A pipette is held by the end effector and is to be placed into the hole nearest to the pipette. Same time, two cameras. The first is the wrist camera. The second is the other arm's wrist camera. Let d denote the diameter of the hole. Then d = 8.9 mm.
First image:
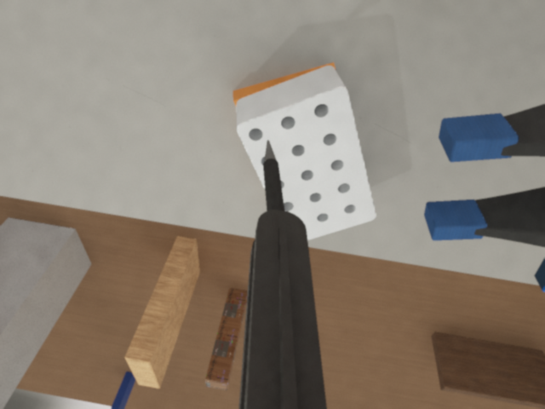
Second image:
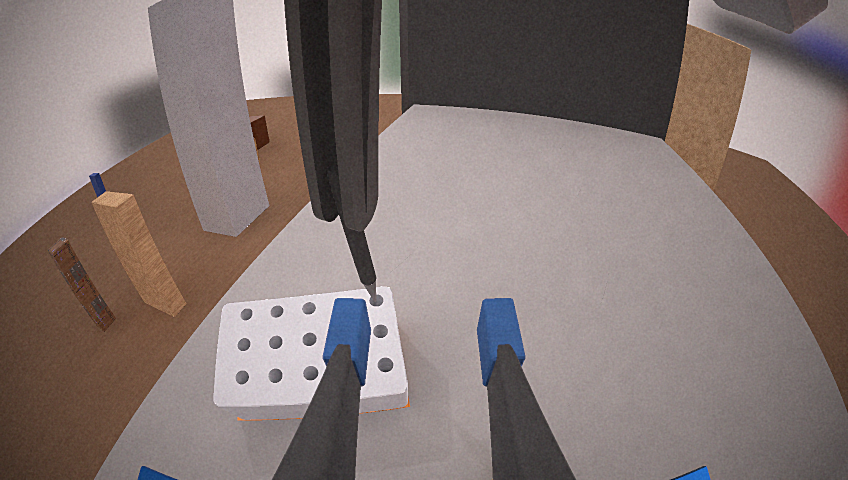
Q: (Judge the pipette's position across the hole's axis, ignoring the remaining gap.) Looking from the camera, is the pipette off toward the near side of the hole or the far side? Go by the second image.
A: Near side
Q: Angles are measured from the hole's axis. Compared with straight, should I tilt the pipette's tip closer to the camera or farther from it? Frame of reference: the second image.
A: Farther from the camera.
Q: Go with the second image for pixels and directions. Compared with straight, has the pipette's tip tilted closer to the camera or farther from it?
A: Closer to the camera.
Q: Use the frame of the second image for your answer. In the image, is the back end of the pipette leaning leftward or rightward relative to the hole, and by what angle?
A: Leftward, 5°
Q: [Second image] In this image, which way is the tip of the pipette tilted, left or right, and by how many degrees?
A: Right, 5 degrees
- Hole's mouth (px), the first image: x=255, y=134
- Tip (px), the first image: x=268, y=140
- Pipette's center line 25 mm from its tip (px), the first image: x=271, y=167
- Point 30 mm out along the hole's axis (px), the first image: x=258, y=161
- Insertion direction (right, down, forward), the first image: [-0.08, -0.64, 0.76]
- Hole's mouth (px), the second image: x=376, y=300
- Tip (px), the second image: x=375, y=300
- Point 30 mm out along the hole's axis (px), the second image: x=372, y=272
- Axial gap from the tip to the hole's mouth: 11.6 mm
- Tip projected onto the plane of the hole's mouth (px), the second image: x=376, y=310
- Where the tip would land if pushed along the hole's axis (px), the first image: x=266, y=131
